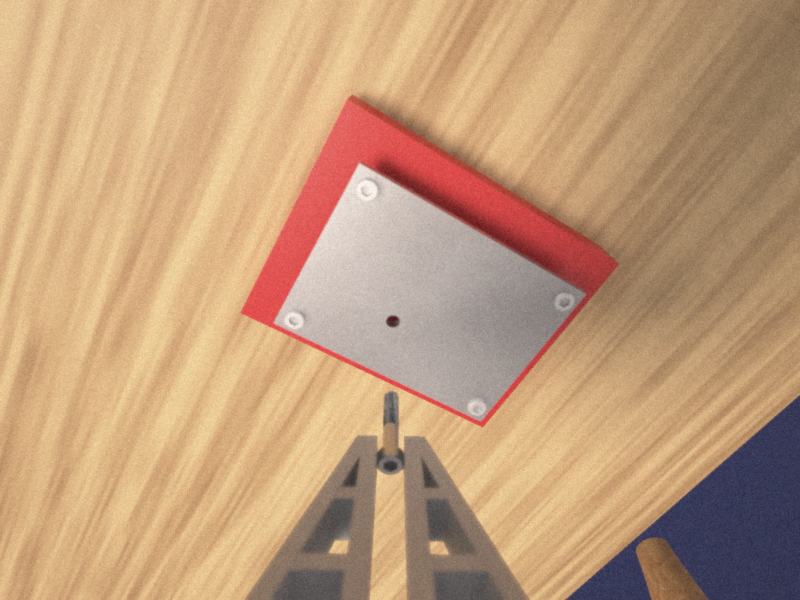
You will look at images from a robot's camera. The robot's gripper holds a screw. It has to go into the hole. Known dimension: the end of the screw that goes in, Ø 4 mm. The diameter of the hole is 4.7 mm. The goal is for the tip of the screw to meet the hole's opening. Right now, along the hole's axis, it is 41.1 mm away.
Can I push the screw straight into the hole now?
Yes. It's lined up and straight, so slide it straight in.
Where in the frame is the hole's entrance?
[393, 321]
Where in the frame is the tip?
[391, 396]
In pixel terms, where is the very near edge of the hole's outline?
[393, 315]
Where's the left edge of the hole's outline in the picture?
[386, 321]
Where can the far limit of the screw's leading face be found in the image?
[391, 402]
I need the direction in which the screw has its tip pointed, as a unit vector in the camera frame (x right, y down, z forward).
[-0.01, -0.45, 0.89]
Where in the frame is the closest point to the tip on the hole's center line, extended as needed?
[391, 396]
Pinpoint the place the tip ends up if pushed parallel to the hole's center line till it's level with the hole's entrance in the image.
[392, 321]
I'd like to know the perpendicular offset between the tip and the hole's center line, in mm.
0.2
